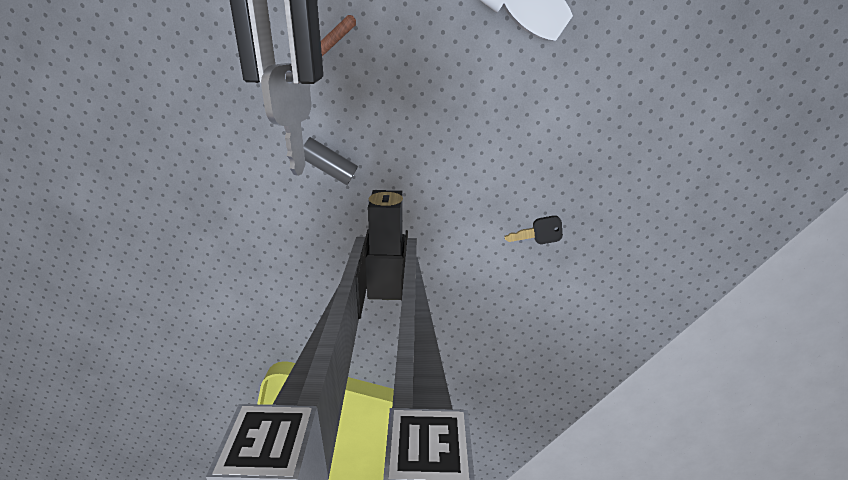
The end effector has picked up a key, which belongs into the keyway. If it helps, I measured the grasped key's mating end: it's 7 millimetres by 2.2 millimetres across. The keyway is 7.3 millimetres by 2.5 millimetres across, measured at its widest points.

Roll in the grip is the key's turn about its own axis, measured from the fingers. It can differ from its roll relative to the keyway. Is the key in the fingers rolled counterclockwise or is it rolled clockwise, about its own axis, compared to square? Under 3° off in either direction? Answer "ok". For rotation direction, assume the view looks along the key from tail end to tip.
Clockwise
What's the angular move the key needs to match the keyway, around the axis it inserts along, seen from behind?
27 degrees counterclockwise
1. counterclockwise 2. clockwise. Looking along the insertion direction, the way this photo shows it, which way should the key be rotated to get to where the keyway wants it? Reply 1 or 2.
1
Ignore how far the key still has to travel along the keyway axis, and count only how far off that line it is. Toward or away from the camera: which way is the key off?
Away from the camera
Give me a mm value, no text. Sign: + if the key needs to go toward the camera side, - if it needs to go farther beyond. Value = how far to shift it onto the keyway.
6.8
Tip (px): (297, 174)
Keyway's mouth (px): (385, 198)
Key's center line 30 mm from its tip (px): (287, 89)
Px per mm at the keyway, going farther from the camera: 1.1
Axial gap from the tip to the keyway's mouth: 8.6 mm
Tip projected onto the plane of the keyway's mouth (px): (300, 196)
